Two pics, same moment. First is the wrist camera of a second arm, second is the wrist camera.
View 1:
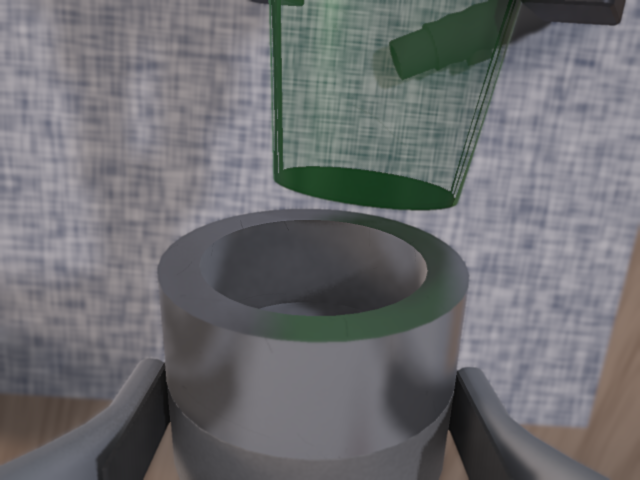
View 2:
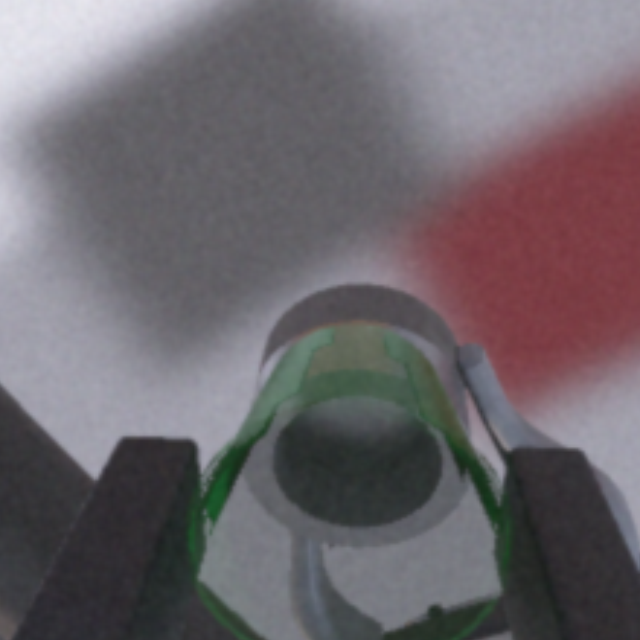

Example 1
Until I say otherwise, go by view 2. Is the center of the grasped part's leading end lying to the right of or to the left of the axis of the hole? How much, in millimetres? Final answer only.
1.2 mm left
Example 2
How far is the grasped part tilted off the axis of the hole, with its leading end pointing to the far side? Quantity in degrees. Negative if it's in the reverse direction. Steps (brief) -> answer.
If it were straight, the grasped part would be seen about 36° from end-on
It's seen about 28° from end-on
Its back end leans 36 - 28 = 8° to the near side, so its leading end points to the far side
Final answer: 8
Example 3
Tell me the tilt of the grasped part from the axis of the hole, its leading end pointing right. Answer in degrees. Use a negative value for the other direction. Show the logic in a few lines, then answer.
Leading end at (354, 408)
30 mm back along its center line: (352, 494)
If it were straight, that would be at (348, 516)
The difference has a component of 3.0 px right
At about 6.15 px/mm, that's 3.0 / 6.15 = 0.5 mm
Its back end leans asin(0.5 / 30) = 1° that way, so its leading end points left
Final answer: -1
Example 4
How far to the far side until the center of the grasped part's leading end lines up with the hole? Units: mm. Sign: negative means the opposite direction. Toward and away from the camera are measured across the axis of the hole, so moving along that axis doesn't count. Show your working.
View 2: leading end at (354, 408), hole at (357, 466)
View 1: leading end at (364, 187), hole at (313, 259)
Let g be the gap along the axis, d the offset away from view 2's camera, and s the offset to the right in view 2
s ≈ -1.2 mm
In view 2 it looks -11.2 mm out along the axis: 0.65 g + 0.76 d = -11.2
In view 1 it looks 13.8 mm out along the axis: 0.91 g - 0.36 d - 0.21 s = 13.8
Solving: g = 6.8 mm, d = -20.5 mm
Final answer: 20.5
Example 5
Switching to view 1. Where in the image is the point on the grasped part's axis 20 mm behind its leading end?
(380, 78)
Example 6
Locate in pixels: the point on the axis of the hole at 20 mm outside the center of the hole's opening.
(316, 139)
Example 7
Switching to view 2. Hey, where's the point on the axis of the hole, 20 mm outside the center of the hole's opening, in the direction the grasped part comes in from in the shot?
(353, 532)
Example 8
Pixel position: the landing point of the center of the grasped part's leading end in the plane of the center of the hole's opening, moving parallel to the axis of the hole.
(355, 388)
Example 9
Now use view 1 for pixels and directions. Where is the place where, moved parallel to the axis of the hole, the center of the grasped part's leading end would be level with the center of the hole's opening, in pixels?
(362, 221)
